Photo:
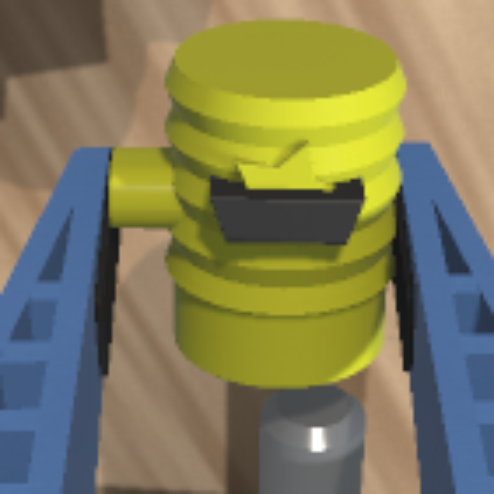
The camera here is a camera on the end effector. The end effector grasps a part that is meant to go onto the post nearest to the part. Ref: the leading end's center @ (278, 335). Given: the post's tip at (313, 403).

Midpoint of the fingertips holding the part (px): (252, 181)
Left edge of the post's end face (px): (276, 402)
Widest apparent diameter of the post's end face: 75 px
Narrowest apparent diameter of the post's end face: 46 px
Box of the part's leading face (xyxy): [174, 286, 383, 390]
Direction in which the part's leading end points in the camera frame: [-0.02, 0.91, 0.42]

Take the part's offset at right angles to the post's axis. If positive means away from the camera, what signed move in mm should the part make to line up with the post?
-1 mm

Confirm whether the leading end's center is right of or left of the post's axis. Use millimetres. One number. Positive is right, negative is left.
-4

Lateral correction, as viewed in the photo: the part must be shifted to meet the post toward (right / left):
Right

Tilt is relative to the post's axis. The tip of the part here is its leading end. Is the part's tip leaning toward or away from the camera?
It's leaning toward the camera.
